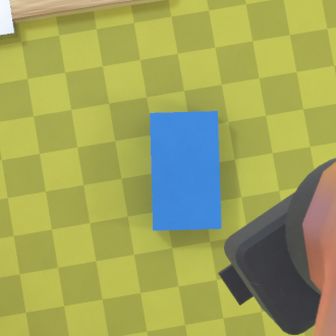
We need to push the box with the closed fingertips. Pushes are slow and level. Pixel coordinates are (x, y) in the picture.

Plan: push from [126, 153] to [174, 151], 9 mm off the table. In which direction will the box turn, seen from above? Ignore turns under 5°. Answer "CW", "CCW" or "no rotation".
CW
